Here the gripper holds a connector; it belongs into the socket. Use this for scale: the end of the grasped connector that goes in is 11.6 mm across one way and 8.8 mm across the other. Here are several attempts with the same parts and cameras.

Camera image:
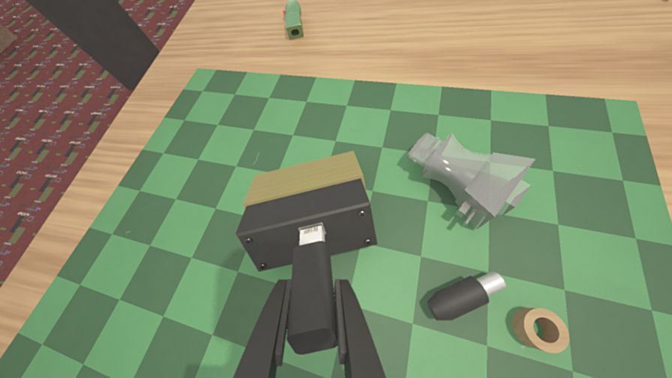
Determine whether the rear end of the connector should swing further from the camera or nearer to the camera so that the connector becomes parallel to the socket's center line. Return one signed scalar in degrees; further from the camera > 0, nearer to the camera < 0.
0
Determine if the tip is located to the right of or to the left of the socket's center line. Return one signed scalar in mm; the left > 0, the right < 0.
0
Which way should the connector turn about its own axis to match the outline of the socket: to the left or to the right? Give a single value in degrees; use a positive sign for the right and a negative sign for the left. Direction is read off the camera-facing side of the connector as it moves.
0
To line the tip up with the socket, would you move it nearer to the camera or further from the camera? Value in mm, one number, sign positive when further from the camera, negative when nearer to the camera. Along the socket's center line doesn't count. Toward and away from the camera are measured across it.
0
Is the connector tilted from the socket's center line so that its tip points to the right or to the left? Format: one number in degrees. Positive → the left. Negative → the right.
0

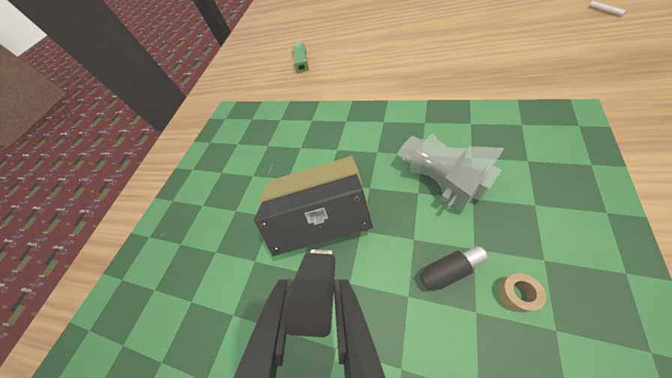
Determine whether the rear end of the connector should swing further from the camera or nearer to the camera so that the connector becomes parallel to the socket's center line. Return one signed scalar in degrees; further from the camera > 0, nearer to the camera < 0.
19
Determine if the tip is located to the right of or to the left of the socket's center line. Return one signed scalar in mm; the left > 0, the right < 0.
-3
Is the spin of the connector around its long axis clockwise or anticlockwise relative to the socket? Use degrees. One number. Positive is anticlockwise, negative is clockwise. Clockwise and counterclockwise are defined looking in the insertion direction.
-20
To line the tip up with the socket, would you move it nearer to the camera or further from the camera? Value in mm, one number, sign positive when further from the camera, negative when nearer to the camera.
-10
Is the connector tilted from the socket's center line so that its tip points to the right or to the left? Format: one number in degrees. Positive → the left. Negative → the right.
-5

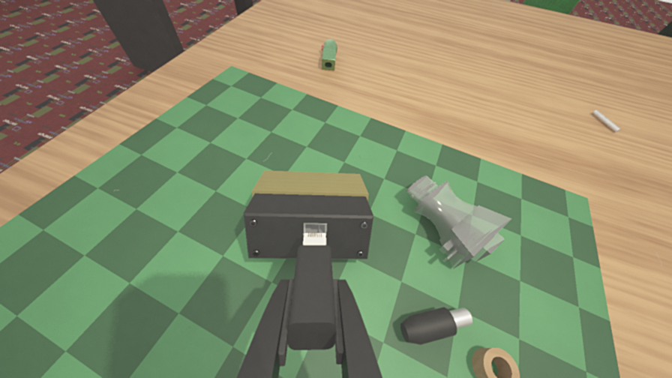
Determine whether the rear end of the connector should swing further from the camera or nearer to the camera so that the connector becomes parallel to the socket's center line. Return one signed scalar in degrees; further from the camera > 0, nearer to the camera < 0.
0
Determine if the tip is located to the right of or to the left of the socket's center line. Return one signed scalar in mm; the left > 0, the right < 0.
0
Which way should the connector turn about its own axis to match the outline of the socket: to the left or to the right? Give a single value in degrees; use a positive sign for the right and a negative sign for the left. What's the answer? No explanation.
0
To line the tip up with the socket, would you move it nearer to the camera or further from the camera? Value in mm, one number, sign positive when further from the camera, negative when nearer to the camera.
0
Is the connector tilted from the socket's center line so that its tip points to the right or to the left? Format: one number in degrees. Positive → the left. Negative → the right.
0

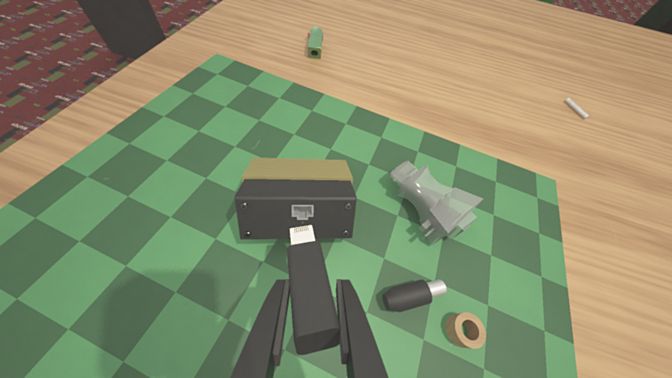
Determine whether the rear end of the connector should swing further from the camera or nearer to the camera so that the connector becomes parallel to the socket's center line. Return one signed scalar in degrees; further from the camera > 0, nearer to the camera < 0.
-6
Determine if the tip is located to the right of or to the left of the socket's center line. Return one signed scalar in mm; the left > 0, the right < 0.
0
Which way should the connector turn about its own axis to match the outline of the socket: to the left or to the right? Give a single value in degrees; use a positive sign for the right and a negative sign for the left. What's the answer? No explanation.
6
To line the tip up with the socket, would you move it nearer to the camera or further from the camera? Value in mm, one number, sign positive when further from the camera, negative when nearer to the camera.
2
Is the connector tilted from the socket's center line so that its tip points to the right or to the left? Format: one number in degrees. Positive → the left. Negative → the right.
7

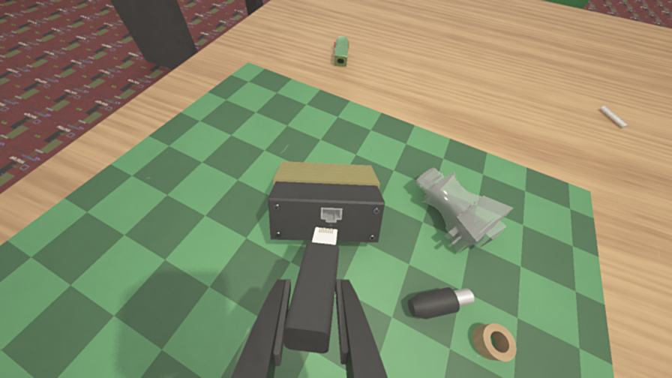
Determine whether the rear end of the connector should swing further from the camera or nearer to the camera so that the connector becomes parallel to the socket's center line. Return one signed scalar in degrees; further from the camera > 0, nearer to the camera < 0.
-5
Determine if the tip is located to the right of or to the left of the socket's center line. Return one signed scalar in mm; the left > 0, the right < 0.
3
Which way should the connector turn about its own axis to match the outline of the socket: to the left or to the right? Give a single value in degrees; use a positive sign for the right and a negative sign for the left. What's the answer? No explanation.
0
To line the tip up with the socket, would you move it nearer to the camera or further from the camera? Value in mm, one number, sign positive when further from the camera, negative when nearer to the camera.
3
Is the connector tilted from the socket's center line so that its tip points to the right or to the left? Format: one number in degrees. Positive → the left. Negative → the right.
-7

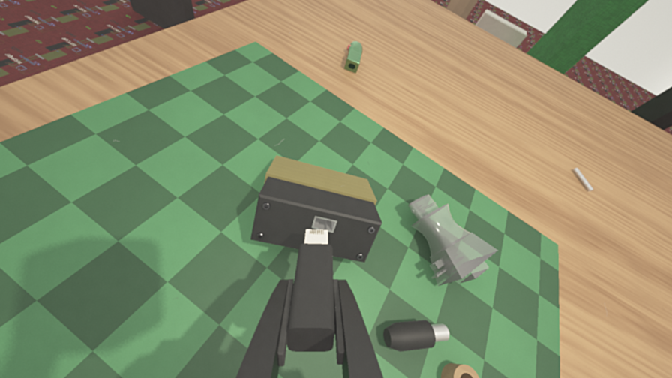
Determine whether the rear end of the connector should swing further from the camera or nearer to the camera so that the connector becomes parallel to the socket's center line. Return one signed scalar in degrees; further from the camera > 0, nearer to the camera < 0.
-3
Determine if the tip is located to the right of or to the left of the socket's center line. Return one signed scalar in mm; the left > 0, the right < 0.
4
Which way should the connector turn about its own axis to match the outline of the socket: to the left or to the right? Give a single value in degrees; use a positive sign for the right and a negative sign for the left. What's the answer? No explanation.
13
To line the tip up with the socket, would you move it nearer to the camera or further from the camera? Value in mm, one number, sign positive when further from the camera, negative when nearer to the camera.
1
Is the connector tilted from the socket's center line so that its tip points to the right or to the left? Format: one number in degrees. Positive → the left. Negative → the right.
-1

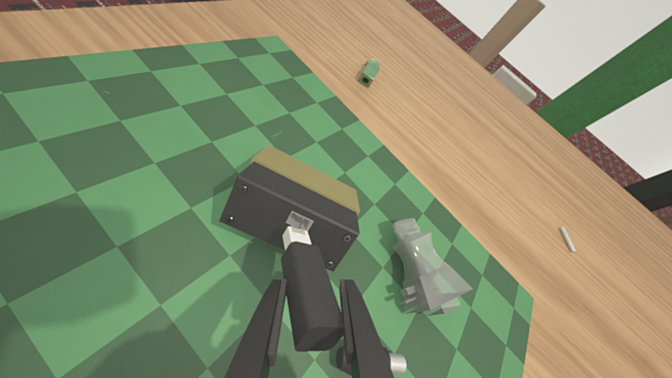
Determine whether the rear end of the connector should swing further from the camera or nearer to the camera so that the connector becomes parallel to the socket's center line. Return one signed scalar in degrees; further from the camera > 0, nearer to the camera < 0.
-4
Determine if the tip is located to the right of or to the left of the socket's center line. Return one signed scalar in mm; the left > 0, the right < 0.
1
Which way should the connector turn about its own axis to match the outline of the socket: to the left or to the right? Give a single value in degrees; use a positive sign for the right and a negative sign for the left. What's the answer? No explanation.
-2
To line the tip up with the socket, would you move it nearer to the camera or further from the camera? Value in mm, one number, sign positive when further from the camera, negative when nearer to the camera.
-3
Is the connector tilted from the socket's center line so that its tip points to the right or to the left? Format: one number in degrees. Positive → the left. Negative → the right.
20

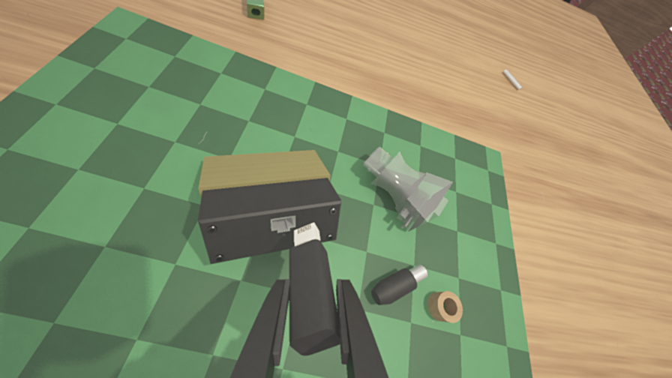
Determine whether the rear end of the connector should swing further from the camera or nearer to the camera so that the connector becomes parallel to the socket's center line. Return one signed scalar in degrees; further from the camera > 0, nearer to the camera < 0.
3
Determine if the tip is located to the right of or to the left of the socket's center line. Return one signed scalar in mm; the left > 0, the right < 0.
-11
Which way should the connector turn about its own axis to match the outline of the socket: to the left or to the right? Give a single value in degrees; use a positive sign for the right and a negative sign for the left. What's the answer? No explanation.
26
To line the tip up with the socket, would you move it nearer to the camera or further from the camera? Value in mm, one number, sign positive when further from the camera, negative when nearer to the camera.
-2
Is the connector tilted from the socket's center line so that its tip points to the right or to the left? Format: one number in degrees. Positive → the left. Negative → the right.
-10
